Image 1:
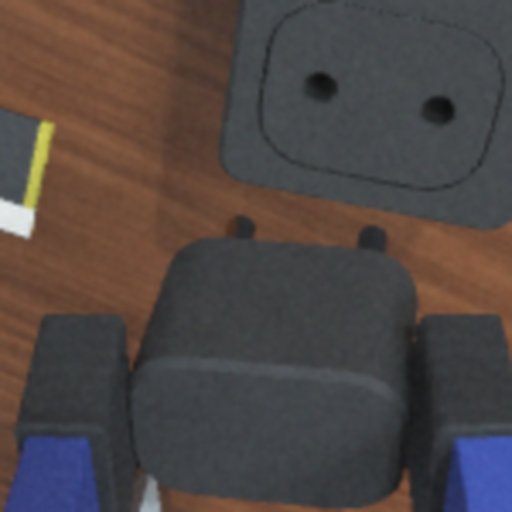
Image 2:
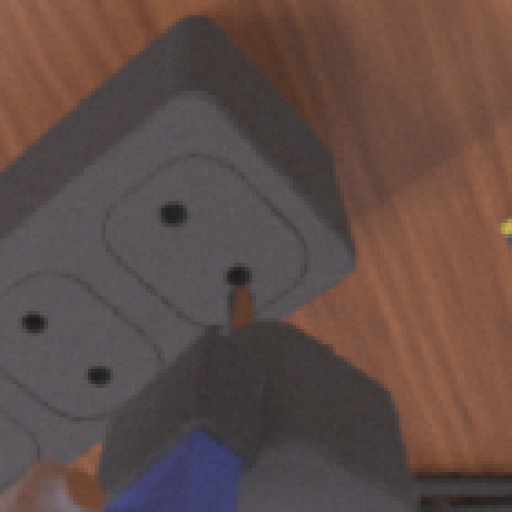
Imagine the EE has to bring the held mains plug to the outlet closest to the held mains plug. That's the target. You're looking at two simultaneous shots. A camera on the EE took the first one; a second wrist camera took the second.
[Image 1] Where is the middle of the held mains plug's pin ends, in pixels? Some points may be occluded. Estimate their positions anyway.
(307, 231)

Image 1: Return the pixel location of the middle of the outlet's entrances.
(379, 100)

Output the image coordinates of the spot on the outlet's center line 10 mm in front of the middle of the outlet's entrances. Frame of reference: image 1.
(376, 131)

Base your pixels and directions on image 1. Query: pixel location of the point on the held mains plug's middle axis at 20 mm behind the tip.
(289, 317)

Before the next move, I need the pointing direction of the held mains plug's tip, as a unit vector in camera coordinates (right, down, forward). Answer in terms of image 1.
[0.14, -0.54, 0.83]

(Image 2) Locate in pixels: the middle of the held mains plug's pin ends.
(281, 323)

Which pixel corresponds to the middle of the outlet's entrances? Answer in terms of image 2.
(207, 246)

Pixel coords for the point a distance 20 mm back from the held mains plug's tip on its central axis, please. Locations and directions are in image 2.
(292, 404)

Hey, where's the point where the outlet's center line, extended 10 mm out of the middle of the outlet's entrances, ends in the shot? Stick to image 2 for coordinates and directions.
(208, 277)

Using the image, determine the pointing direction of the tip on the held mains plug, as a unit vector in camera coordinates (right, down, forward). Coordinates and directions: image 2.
[-0.10, -0.62, 0.78]

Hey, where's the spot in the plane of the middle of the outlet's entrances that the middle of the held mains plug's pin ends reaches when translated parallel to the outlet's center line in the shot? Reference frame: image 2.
(272, 242)

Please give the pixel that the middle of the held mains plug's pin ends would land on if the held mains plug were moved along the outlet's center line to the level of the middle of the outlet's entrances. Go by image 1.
(322, 144)

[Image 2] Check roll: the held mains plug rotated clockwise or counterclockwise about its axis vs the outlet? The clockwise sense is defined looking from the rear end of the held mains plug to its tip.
counterclockwise

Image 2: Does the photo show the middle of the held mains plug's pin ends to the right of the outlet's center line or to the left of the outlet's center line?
right
